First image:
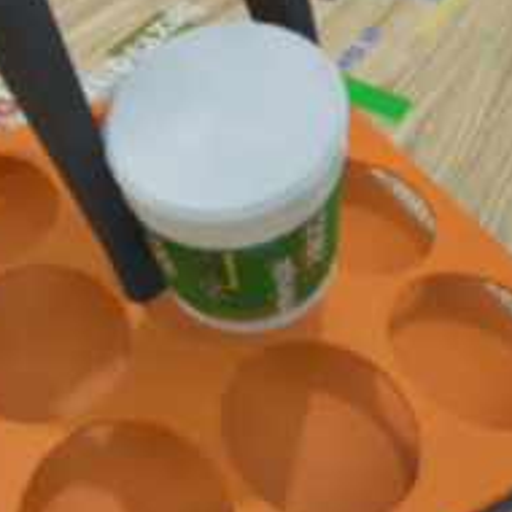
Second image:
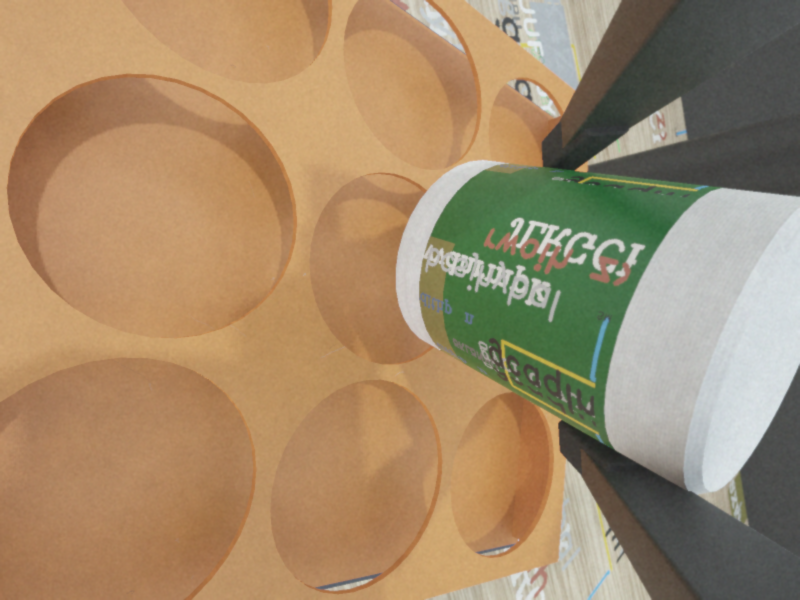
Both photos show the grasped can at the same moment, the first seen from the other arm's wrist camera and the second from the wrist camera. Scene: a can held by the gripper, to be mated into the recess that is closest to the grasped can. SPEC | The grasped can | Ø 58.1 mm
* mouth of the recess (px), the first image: (211,269)
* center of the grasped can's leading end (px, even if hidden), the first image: (246,252)
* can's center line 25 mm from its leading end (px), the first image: (240,218)
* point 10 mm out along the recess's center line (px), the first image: (214,253)
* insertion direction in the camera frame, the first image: [-0.02, 0.63, 0.77]
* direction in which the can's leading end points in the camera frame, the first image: [0.23, 0.44, 0.87]
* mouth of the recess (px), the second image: (395,268)
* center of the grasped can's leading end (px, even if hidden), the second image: (466,257)
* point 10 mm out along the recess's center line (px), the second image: (415,266)
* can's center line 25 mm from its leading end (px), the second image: (533,279)
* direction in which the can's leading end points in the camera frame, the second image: [-0.61, -0.29, 0.73]
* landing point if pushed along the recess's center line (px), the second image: (423,262)
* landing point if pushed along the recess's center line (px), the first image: (238,287)
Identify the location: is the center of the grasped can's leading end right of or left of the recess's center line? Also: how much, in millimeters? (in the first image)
10.7 mm right
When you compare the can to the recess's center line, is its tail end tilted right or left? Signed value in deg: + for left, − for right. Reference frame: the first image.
11
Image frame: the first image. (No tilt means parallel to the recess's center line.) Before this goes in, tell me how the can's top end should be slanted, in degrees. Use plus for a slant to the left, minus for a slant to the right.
-11°
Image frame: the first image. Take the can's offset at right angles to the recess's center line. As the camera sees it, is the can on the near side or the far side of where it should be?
the near side
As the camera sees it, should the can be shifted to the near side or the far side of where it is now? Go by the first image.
the far side
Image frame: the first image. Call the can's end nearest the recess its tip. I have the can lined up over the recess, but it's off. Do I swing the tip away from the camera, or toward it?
Toward the camera.
